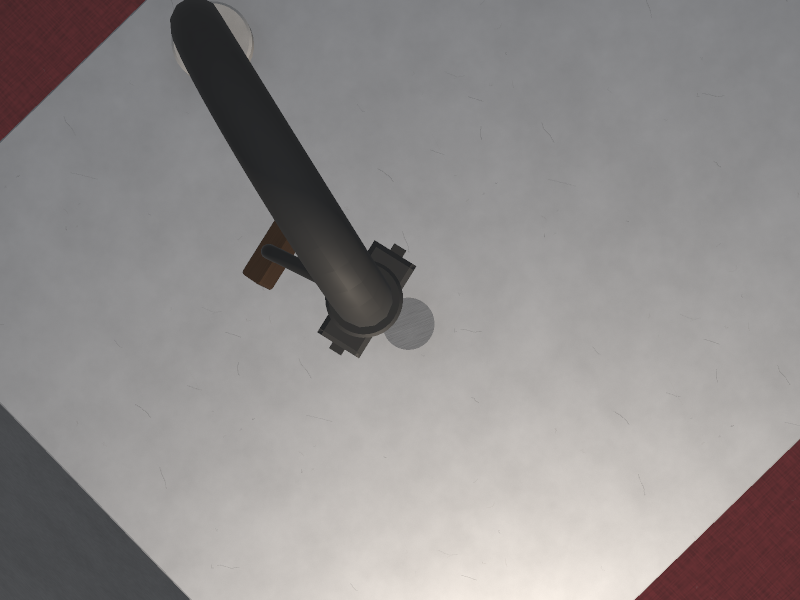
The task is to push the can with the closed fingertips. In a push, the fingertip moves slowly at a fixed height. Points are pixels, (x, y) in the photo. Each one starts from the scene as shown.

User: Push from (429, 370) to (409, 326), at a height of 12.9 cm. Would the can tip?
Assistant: Yes

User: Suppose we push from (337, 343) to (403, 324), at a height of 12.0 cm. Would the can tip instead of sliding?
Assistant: Yes.
